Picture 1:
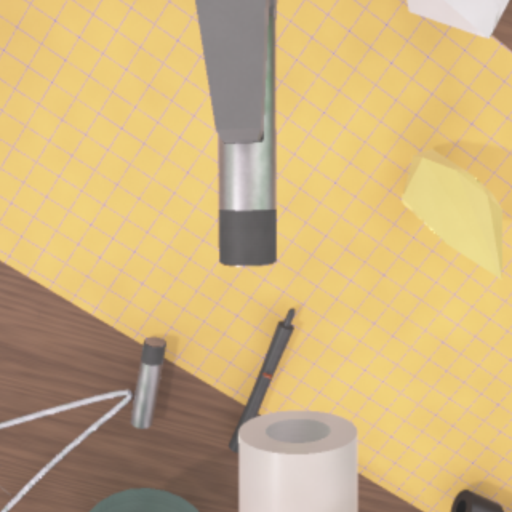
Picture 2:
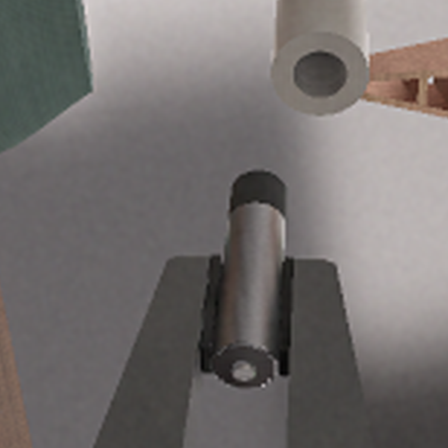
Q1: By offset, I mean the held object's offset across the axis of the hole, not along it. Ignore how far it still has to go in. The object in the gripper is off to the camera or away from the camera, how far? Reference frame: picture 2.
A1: Away from the camera, 9.5 mm.

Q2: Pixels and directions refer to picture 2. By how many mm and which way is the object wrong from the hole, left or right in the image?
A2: 10.7 mm left

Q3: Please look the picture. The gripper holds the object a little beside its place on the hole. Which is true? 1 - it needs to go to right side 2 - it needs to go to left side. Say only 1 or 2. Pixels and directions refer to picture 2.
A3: 1
